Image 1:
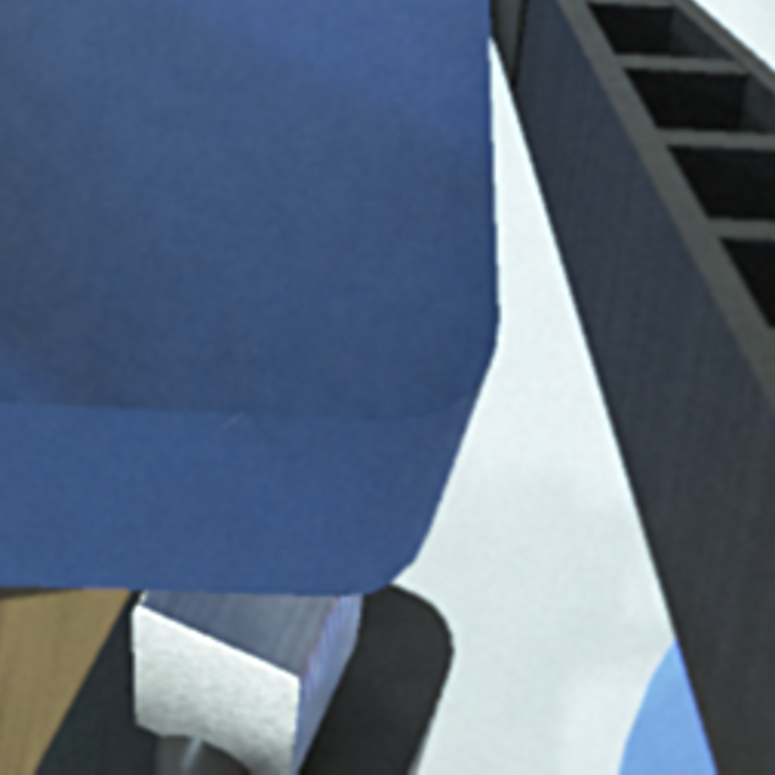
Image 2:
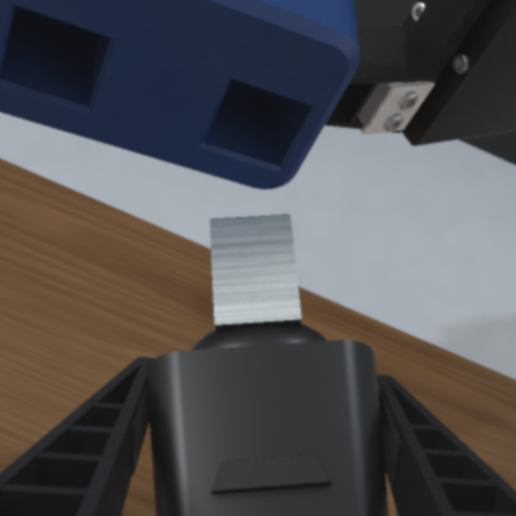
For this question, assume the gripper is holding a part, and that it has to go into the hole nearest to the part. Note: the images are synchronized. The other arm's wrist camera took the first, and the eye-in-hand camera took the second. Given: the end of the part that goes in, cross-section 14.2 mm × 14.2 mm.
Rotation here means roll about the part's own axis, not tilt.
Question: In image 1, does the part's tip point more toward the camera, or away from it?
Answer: Toward
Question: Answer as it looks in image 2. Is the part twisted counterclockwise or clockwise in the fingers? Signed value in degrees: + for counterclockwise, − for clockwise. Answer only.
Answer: 5
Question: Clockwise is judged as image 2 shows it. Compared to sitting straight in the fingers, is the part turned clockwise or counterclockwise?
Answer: Counterclockwise
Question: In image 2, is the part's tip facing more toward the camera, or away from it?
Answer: Away
